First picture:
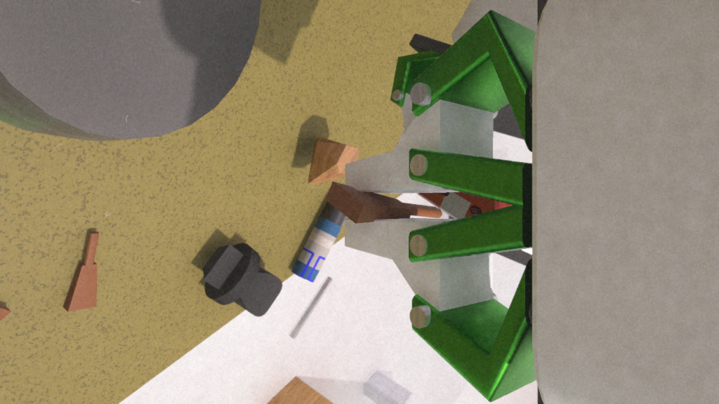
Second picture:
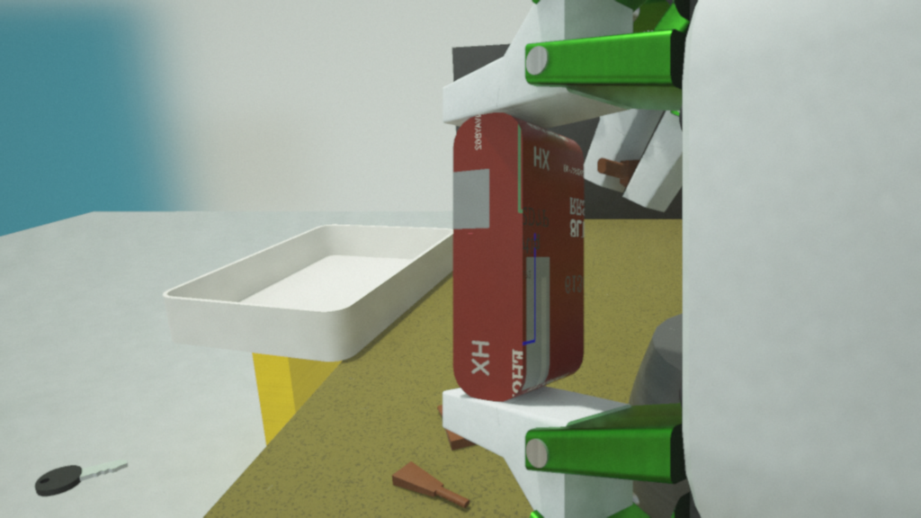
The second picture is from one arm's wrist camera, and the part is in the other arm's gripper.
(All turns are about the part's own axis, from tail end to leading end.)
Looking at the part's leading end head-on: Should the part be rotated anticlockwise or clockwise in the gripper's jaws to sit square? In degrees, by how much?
Clockwise, 27°
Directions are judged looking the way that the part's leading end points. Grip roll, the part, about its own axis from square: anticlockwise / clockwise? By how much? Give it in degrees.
Clockwise, 27°
